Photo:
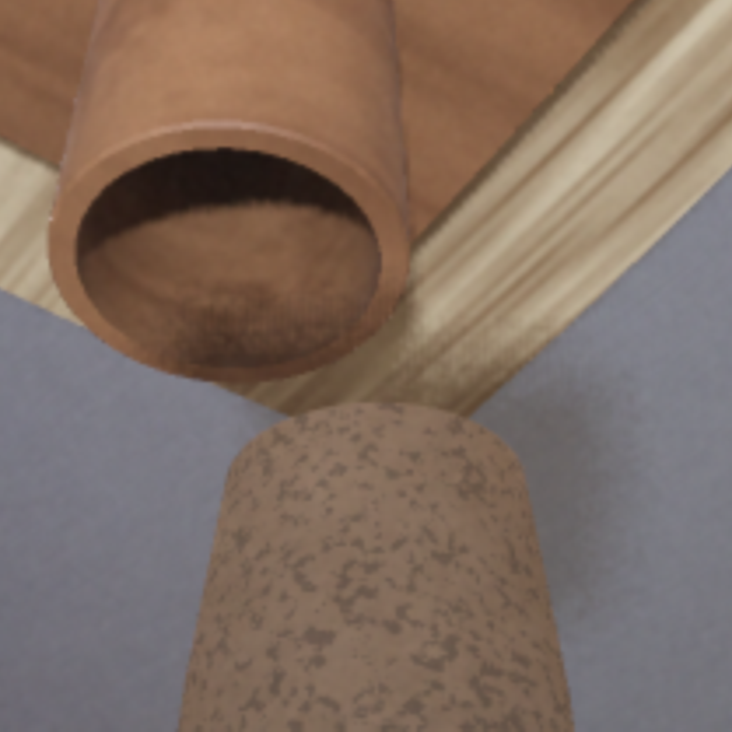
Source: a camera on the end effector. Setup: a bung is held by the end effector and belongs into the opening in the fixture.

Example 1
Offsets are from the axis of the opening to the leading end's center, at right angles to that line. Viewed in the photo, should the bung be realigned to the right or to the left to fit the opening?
Left

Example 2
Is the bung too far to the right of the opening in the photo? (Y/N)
Y

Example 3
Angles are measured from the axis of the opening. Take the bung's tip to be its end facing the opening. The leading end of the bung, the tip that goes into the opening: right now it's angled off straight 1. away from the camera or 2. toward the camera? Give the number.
2

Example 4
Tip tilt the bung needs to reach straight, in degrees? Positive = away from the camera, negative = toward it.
+1.9°

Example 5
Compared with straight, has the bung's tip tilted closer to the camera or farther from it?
Closer to the camera.
